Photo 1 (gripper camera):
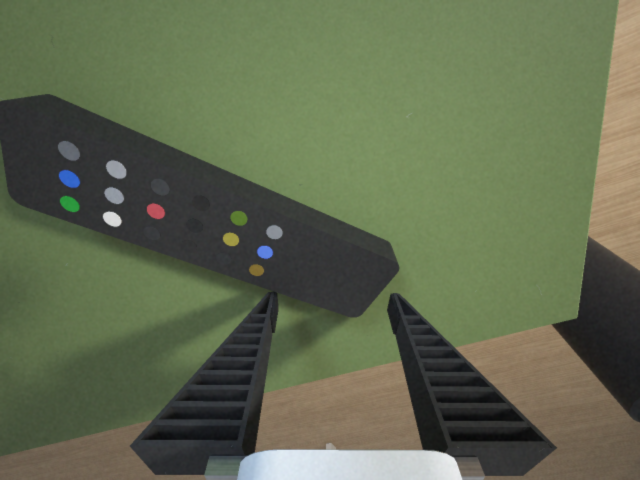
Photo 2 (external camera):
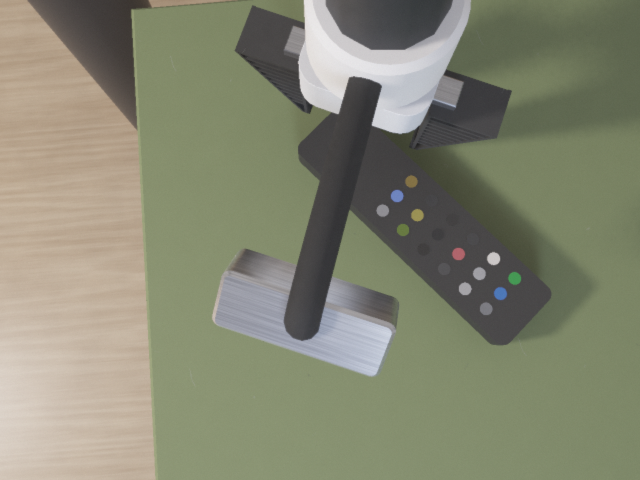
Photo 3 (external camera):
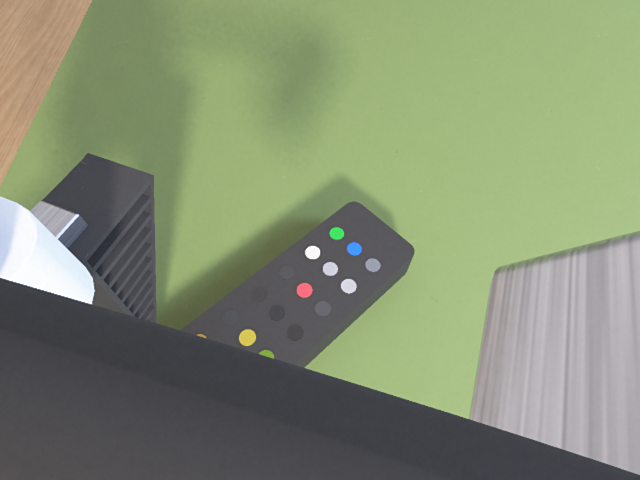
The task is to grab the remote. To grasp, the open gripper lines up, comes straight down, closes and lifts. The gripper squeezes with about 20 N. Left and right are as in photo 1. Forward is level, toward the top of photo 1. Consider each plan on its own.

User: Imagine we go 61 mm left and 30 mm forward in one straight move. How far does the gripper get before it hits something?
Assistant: About 10 mm

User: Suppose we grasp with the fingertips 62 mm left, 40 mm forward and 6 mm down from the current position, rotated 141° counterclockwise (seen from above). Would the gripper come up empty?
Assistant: Yes

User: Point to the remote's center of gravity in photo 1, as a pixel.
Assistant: [227, 225]

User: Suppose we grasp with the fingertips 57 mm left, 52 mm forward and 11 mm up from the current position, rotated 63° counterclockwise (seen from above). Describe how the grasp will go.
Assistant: The fingers miss it, and close on air.

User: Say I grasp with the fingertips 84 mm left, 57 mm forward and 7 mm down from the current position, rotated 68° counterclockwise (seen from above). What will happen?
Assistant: It's held firmly, and lifts cleanly.

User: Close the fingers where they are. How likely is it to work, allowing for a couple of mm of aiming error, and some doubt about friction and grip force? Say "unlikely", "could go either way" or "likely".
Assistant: unlikely

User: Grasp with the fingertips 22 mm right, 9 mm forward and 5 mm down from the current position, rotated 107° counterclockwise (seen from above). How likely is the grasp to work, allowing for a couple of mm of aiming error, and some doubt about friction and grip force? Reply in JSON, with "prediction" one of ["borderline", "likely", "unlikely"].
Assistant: {"prediction": "unlikely"}

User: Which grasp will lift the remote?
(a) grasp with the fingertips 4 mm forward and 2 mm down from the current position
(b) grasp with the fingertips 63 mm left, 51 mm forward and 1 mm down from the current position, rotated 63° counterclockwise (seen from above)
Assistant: (b)

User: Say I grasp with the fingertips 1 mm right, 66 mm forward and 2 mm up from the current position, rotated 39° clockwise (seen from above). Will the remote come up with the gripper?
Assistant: No.

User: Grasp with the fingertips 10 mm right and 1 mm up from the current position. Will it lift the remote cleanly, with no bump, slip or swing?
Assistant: No.
